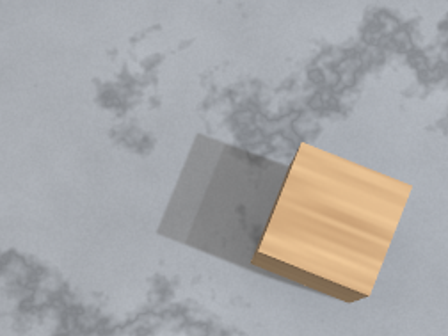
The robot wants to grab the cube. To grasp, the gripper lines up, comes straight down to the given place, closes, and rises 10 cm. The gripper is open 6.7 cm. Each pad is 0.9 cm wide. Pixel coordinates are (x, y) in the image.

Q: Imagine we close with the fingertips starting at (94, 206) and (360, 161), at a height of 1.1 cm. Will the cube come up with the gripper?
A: No.
